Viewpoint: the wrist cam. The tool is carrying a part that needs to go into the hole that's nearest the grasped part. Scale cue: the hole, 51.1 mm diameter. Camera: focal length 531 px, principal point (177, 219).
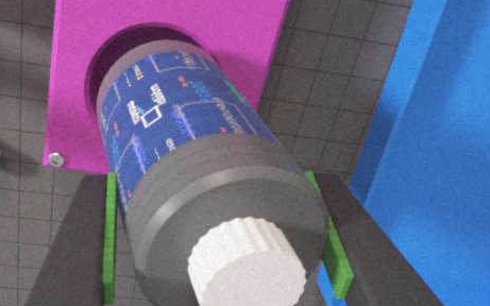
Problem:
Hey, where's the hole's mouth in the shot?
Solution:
(155, 94)
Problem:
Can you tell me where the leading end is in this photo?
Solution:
(162, 104)
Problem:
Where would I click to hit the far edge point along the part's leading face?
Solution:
(167, 157)
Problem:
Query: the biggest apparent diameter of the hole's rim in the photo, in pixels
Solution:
130
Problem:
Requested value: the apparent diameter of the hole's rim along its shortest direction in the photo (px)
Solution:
125
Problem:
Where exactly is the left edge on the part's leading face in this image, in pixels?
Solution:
(102, 115)
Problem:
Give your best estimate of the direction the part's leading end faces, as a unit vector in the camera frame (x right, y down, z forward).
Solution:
[-0.22, -0.58, 0.78]
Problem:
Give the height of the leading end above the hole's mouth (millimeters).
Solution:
9.8
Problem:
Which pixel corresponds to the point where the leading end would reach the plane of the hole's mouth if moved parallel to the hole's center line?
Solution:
(161, 95)
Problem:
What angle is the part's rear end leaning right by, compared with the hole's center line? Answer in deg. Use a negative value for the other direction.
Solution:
+9
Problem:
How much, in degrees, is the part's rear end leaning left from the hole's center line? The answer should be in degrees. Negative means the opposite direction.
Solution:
-9
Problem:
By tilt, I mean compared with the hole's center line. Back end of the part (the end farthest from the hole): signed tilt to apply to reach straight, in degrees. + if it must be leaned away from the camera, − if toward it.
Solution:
-4°
